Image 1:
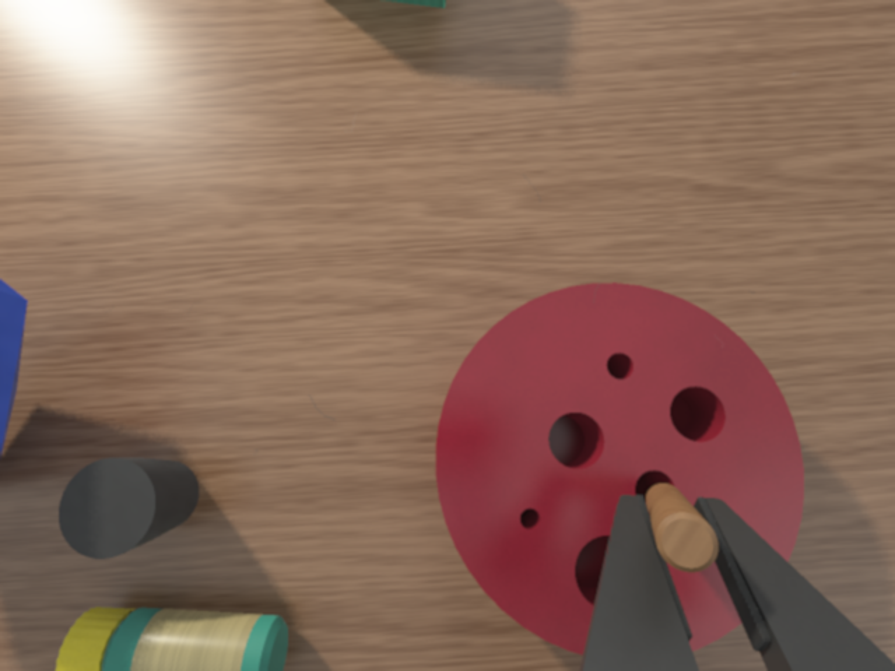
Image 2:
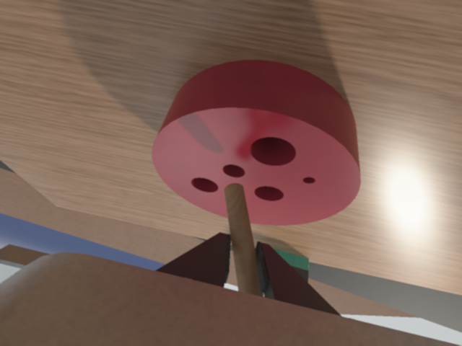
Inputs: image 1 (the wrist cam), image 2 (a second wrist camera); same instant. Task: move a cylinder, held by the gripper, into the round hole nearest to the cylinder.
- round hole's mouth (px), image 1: (655, 491)
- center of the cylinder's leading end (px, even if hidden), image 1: (664, 501)
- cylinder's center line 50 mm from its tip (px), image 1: (685, 540)
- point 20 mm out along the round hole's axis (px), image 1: (689, 500)
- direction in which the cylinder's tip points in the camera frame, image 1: [0.34, 0.18, 0.92]
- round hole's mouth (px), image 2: (233, 171)
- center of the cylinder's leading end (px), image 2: (233, 187)
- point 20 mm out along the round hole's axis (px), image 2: (225, 207)
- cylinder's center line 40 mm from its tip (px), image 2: (248, 277)
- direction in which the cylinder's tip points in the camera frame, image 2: [-0.14, -0.85, 0.50]
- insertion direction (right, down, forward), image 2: [0.20, -0.82, 0.53]
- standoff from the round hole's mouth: 9.6 mm
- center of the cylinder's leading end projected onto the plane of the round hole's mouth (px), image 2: (237, 170)
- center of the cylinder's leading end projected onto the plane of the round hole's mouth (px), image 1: (650, 497)
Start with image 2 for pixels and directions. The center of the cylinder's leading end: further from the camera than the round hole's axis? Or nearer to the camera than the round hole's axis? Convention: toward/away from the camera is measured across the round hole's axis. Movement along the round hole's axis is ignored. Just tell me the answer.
nearer
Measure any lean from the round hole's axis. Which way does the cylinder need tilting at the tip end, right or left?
Right
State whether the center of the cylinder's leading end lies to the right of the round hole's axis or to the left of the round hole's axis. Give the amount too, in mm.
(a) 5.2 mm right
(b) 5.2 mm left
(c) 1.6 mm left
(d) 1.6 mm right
d
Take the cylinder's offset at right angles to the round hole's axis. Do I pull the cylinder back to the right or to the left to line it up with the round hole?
left
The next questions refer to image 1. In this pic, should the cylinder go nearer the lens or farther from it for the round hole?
Farther
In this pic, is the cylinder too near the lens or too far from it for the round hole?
Too near
